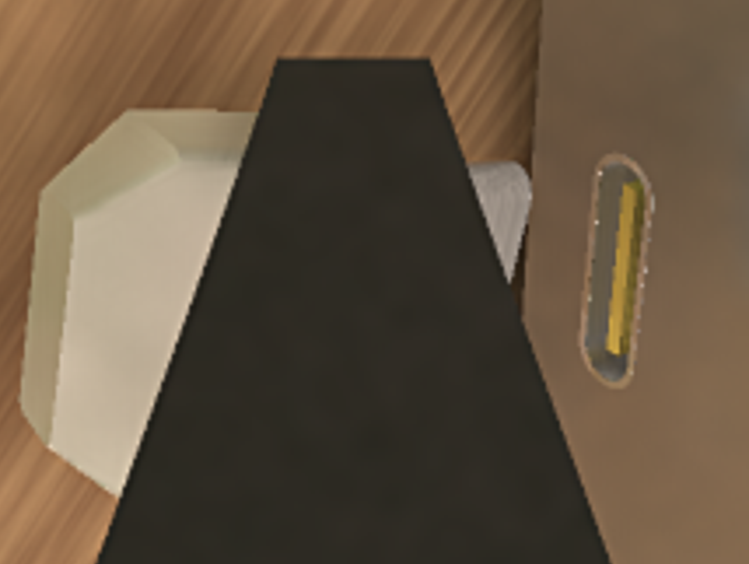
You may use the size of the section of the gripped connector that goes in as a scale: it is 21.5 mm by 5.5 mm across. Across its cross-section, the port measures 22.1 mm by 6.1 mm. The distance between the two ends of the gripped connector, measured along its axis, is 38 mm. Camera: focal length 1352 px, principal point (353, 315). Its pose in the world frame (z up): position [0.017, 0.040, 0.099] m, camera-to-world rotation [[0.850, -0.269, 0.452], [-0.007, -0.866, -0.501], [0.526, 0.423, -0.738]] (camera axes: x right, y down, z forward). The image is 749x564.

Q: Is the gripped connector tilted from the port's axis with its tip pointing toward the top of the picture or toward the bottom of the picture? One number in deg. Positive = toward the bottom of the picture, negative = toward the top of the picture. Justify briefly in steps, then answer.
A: Tip at (488, 285)
30 mm back along its center line: (158, 310)
If it were straight, that would be at (157, 391)
The difference has a component of 74.8 px toward the top of the picture
At about 13.88 px/mm, that's 74.8 / 13.88 = 5.4 mm
Its rear end leans asin(5.4 / 30) = 10° that way, so its tip points toward the bottom of the picture
Answer: 10
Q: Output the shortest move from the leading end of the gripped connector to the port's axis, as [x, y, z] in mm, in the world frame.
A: [0.0, -4.9, -2.4]
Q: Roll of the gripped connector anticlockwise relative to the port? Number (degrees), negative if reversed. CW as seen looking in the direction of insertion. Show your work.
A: Across its tip, its midline runs from (460, 397) to (518, 164)
Matched to the port, that would run from (461, 398) to (517, 163)
So it's rolled about 1° clockwise
Answer: -1
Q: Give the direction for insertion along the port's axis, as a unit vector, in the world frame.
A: [1.00, 0.00, 0.00]
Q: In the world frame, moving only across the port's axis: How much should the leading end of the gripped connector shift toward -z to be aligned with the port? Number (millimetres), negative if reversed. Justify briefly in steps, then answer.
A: Move toward the bottom of the picture ≈ 2.6 mm, along [0.00, -0.81, 0.58]
Move further from the camera ≈ 4.8 mm, along [0.00, -0.58, -0.81]
z: 2.6 × 0.58 + 4.8 × -0.81 = -2.4 mm
Answer: 2.4
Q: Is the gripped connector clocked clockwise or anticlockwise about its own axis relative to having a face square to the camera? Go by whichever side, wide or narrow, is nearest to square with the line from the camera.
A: clockwise
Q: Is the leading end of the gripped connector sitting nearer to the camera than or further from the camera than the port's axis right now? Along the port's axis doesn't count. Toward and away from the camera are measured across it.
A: nearer
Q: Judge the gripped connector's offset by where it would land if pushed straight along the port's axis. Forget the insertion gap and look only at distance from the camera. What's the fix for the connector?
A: Move it away from the camera.
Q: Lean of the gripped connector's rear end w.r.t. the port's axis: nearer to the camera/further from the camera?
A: nearer
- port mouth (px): (614, 275)
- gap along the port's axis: 16.4 mm
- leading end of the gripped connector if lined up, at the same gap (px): (468, 323)
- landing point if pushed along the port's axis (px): (637, 237)
